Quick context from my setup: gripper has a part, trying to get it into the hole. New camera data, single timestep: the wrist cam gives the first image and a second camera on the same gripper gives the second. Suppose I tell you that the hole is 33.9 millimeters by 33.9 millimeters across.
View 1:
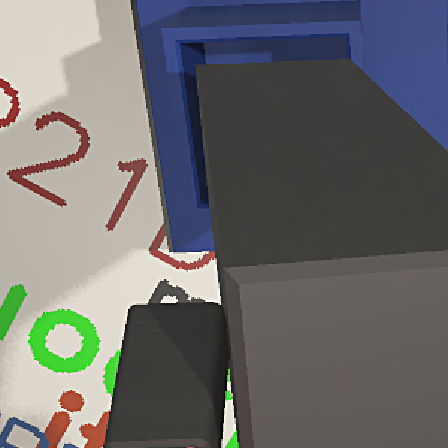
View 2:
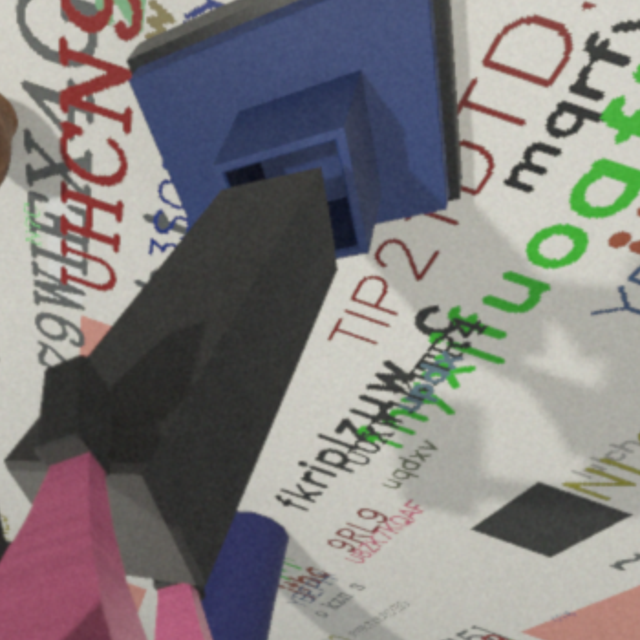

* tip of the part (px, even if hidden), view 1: [278, 137]
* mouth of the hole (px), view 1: [271, 123]
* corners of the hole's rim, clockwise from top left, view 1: [178, 43], [346, 37], [356, 197], [200, 205]
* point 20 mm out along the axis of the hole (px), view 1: [263, 147]
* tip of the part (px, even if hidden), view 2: [281, 228]
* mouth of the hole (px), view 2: [292, 210]
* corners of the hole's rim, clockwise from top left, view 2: [224, 173], [334, 141], [357, 247], [257, 266]
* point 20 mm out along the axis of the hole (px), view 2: [278, 249]
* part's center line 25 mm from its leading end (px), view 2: [257, 268]
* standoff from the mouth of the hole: 13.0 mm
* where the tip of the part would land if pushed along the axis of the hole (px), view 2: [289, 203]
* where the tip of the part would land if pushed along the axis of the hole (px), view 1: [283, 122]
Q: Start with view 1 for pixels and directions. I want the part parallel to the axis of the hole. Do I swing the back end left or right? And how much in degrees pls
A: 9° left
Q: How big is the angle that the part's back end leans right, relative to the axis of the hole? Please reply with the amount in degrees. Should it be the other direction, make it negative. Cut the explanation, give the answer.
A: 9
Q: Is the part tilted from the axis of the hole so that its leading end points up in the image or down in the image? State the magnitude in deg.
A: 1° down
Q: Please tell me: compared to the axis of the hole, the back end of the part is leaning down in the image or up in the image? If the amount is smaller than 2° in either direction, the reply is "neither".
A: neither
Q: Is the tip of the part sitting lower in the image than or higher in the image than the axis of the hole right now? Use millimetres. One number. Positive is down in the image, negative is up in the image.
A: -0.1
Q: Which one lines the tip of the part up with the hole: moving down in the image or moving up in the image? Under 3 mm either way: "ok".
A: ok
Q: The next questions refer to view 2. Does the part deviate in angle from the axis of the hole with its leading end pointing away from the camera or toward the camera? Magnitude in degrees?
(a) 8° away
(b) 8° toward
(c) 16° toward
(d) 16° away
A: a
